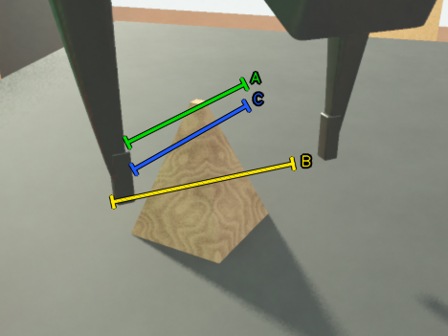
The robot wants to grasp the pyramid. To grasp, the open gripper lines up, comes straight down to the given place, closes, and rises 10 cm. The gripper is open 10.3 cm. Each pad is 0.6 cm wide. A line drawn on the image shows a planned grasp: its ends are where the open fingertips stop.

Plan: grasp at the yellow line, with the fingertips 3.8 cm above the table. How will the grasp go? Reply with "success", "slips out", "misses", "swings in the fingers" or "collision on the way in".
slips out
